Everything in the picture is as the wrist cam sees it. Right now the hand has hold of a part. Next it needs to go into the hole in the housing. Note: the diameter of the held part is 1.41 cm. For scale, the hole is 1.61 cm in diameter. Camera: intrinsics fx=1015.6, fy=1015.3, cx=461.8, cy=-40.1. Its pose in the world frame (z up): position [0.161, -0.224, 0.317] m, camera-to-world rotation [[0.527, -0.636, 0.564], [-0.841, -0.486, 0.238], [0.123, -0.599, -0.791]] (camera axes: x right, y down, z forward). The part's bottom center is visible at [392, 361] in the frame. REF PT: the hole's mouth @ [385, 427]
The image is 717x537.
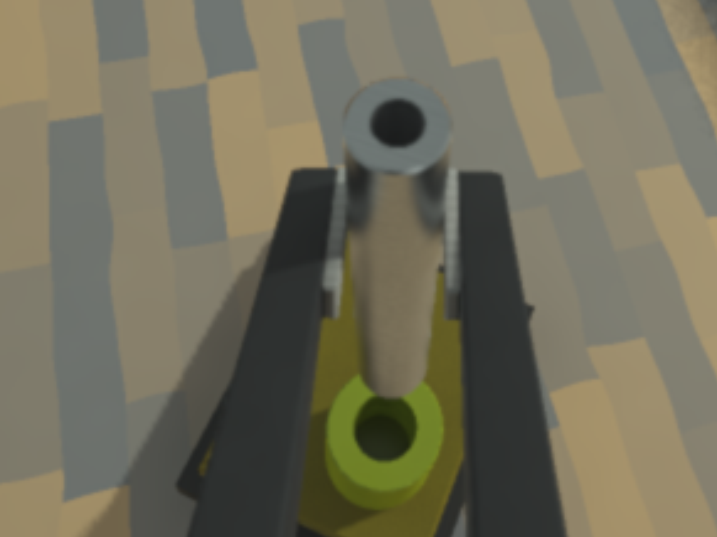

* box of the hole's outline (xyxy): [353, 393, 417, 462]
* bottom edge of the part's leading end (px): [391, 398]
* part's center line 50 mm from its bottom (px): [394, 264]

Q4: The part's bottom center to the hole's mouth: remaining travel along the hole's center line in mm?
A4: Can't tell exactly from nearly end-on: probably 57 to 86 mm. A look from the side would help.
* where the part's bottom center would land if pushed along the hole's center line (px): [375, 432]

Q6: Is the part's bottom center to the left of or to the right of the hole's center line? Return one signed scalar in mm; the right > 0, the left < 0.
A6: -2.4

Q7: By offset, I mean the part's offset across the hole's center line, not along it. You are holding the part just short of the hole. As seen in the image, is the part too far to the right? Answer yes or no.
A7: No

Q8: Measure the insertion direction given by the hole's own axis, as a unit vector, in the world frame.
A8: [0.00, 0.00, -1.00]

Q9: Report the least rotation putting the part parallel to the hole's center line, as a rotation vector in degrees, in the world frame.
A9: [4, 1, 0]

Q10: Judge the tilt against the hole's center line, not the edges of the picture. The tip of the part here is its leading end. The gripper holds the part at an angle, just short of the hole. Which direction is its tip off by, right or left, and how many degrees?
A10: Right, 4 degrees

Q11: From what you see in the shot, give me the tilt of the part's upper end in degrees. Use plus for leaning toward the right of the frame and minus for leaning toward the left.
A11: -4°

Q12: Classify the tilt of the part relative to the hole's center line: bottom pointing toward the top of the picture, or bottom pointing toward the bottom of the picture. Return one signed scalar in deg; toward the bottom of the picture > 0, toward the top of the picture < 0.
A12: 1

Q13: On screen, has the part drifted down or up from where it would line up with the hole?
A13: Down

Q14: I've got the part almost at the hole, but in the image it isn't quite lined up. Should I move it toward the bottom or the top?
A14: top

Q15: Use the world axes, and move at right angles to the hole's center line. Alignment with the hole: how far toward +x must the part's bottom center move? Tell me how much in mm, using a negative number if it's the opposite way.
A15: 2.5
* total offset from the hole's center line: 2.8 mm
